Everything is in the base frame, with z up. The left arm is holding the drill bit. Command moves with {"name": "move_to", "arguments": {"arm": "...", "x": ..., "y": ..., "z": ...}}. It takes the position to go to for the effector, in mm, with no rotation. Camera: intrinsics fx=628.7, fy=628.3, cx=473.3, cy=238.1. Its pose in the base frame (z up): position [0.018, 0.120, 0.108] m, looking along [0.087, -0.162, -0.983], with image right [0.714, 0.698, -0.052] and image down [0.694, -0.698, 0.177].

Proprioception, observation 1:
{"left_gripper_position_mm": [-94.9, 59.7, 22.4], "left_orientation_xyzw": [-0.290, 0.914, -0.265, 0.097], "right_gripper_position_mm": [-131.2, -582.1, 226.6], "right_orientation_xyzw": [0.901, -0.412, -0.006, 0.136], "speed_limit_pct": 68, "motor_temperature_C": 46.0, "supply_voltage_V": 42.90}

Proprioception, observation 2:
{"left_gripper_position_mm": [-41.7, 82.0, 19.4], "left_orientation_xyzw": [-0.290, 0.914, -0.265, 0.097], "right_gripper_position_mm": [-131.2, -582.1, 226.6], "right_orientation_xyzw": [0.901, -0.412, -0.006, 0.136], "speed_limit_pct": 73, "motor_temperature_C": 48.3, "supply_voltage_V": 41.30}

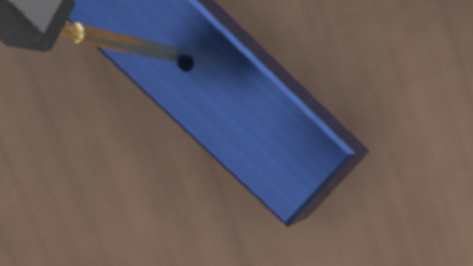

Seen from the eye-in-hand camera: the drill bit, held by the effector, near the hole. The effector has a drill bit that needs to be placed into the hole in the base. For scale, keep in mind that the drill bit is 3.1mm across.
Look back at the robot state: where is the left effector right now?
[-41.7, 82.0, 19.4]
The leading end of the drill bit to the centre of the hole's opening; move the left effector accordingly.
{"name": "move_to", "arguments": {"arm": "left", "x": -38.8, "y": 82.5, "z": 19.0}}
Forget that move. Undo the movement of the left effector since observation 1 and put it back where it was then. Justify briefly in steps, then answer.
Now at [-41.7, 82.0, 19.4]
Move by [-53.2, -22.3, 3.0]
x: -41.7 - 53.2 = -94.9
y: 82.0 - 22.3 = 59.7
z: 19.4 + 3.0 = 22.4
Final answer: {"name": "move_to", "arguments": {"arm": "left", "x": -94.9, "y": 59.7, "z": 22.4}}
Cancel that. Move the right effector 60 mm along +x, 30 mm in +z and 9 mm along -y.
{"name": "move_to", "arguments": {"arm": "right", "x": -71.2, "y": -591.1, "z": 256.6}}
